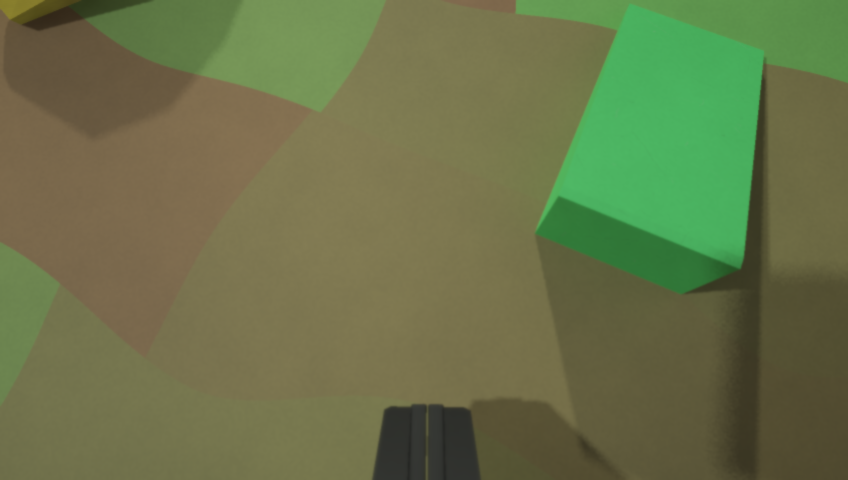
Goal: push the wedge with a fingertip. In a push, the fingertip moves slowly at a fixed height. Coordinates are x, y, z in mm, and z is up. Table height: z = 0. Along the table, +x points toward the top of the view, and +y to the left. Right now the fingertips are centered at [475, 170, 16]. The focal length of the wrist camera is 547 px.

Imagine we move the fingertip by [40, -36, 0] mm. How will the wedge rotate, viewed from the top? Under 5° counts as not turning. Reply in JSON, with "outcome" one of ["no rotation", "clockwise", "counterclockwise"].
{"outcome": "no rotation"}
